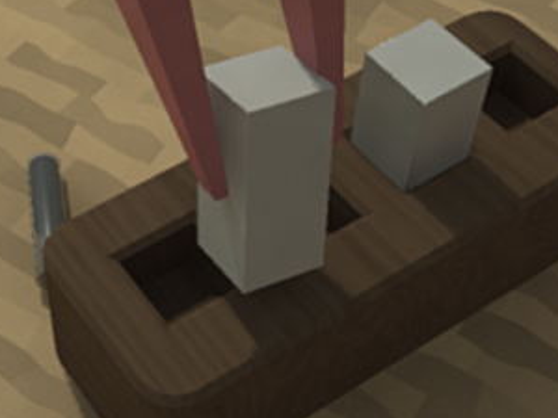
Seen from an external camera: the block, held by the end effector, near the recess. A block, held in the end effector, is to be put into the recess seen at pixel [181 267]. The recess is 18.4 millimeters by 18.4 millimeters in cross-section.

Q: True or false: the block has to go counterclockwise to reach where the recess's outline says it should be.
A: True.
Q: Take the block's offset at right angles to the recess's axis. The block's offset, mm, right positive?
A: 15.1 mm
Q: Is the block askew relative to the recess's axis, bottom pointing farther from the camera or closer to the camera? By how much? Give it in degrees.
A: Closer, 16°
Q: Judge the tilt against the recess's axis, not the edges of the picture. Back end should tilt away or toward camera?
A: toward
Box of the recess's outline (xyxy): [117, 217, 246, 321]
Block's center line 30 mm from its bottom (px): (263, 124)
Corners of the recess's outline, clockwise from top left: (117, 257), (193, 217), (246, 278), (169, 321)
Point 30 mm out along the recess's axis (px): (182, 170)
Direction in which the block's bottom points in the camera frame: [0.04, 0.82, 0.57]
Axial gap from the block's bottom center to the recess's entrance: 6.0 mm
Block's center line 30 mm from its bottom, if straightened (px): (269, 153)
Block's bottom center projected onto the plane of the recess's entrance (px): (257, 272)
